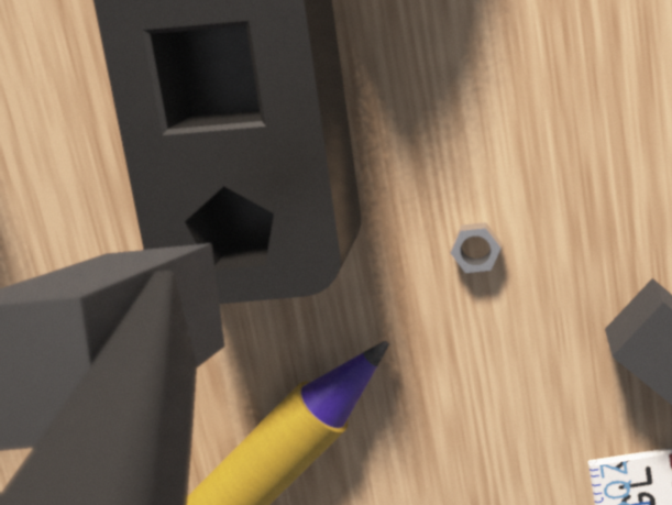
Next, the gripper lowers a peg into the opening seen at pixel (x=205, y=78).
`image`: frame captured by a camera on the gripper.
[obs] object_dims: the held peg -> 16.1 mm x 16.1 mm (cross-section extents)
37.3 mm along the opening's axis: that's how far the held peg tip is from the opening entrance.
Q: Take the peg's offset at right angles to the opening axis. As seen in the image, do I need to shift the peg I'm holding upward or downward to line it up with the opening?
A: upward

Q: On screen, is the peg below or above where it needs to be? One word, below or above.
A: below

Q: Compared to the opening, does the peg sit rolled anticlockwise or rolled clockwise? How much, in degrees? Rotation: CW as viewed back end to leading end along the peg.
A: 0°

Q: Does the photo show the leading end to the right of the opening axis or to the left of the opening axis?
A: right

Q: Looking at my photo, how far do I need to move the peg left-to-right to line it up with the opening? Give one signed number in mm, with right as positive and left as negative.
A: -2.1 mm

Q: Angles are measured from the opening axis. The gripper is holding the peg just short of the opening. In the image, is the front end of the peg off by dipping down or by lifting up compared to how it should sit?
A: down

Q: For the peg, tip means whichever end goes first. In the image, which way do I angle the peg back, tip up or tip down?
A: Tip up

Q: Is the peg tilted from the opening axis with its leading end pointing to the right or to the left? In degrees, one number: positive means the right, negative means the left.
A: 1

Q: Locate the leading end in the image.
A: (166, 300)

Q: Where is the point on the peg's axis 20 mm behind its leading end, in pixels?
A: (112, 328)

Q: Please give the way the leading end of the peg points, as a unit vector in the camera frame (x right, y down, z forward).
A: [0.00, -0.12, 0.99]

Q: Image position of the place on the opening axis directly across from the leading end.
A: (131, 110)

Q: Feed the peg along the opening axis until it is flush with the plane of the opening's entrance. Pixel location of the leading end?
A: (230, 233)
